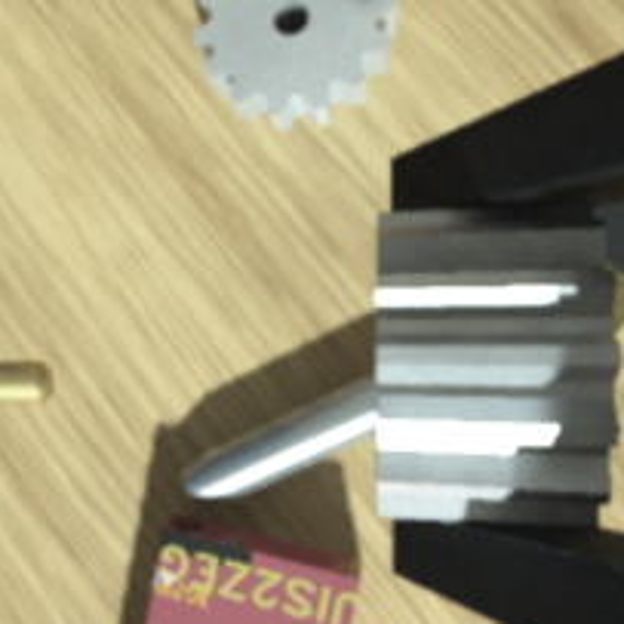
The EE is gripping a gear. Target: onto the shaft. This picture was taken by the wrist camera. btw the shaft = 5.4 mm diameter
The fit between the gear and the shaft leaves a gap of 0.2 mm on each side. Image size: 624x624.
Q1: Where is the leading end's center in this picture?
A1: (376, 364)

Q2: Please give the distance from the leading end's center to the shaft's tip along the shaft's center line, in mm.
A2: 36.9

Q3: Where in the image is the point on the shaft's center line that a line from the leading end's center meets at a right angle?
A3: (377, 385)

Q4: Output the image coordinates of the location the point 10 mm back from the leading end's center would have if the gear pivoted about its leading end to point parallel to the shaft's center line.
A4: (482, 364)

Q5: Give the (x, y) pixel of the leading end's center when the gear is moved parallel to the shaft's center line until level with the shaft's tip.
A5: (47, 364)

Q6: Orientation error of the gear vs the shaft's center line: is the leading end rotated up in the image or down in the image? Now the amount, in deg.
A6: 0 deg

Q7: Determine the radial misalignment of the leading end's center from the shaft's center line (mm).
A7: 2.6
